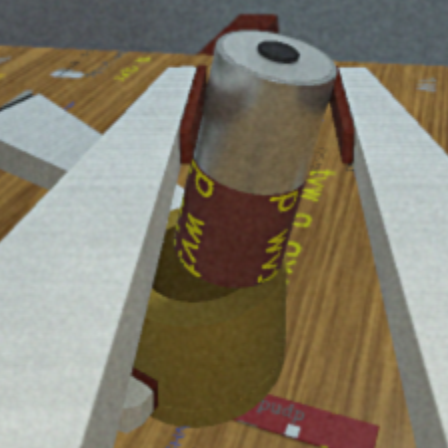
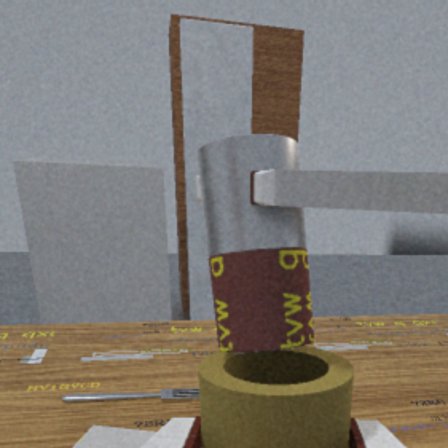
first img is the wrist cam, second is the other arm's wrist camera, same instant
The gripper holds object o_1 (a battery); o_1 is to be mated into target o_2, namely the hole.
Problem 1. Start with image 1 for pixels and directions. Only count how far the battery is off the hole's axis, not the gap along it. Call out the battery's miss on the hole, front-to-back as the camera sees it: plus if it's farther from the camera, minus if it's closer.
-1.4 mm
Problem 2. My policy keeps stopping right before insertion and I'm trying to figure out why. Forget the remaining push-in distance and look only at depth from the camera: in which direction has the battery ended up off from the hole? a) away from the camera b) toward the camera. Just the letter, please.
b
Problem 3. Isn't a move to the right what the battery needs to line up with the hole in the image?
No
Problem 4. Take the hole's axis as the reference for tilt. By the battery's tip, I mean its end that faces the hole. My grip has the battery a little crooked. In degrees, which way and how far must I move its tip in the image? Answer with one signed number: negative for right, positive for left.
-12.5°
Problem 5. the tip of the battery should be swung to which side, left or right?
right
